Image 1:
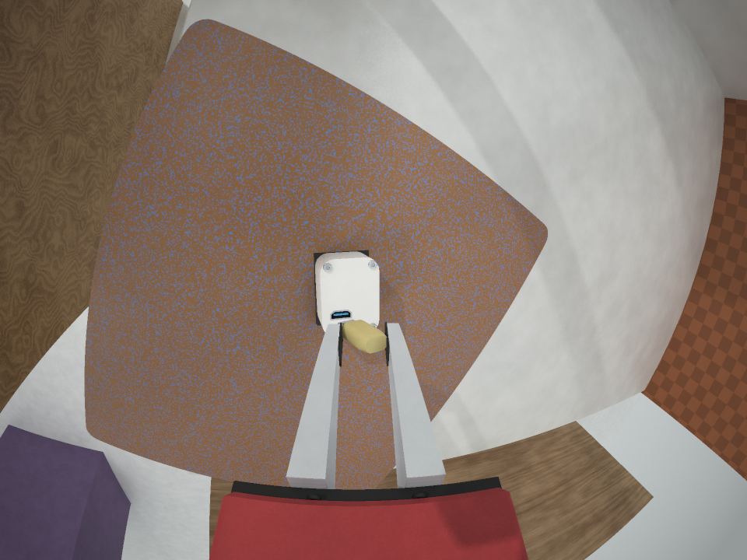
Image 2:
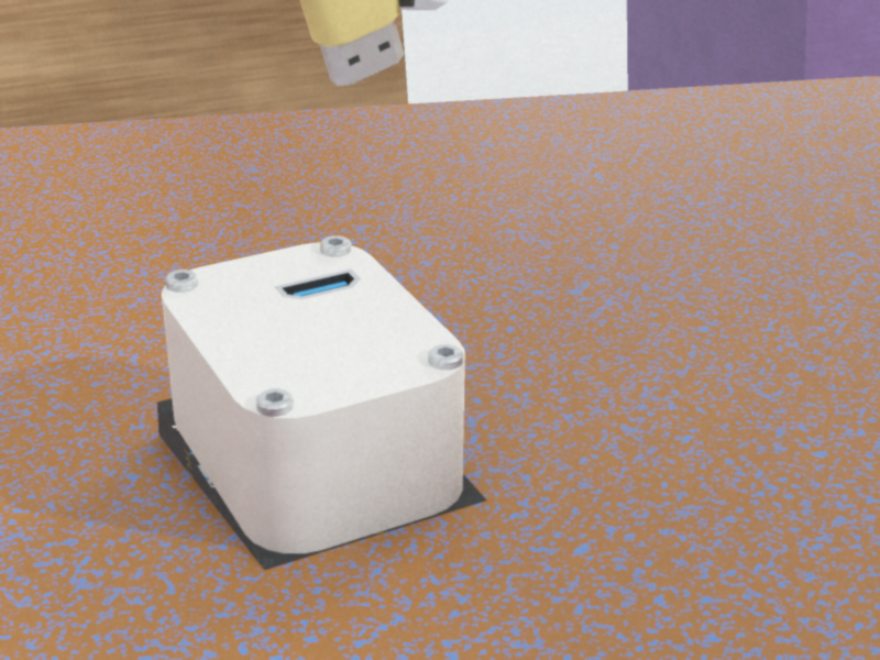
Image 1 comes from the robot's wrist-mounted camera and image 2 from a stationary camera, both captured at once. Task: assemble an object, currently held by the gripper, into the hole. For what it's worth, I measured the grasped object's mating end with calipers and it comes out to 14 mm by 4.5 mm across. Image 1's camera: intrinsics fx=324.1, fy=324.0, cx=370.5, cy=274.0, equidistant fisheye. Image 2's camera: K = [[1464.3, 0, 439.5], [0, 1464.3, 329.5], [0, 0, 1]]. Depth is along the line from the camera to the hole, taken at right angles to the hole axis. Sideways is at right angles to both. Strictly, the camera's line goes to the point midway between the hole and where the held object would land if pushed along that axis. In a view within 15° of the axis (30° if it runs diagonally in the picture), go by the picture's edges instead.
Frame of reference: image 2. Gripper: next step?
Swing the object's rear end 14° to the right and 7° further from the camera, pivoting on its tip. Move the object 10.6 mm to the left and 7.9 mm further from the camera. Then push it straight in.
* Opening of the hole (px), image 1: (341, 314)
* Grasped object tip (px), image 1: (345, 324)
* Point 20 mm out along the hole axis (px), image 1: (346, 324)
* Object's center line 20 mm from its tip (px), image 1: (362, 335)
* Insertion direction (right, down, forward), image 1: [-0.29, -0.21, 0.93]
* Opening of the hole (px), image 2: (320, 285)
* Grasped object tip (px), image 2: (370, 70)
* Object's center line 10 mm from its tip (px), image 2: (355, 20)
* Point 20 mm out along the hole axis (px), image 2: (316, 195)
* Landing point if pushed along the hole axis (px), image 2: (374, 303)
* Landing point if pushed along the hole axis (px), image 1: (331, 301)
